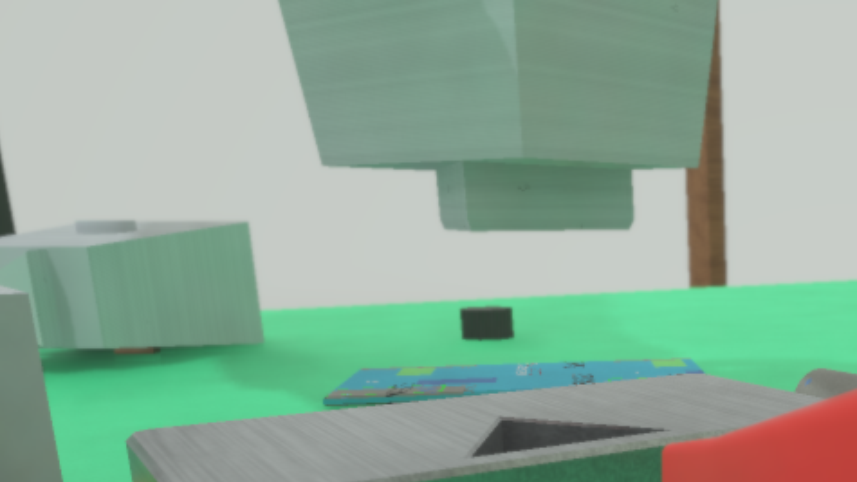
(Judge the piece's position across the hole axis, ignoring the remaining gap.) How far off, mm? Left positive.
2.0 mm
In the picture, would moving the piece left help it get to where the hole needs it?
No
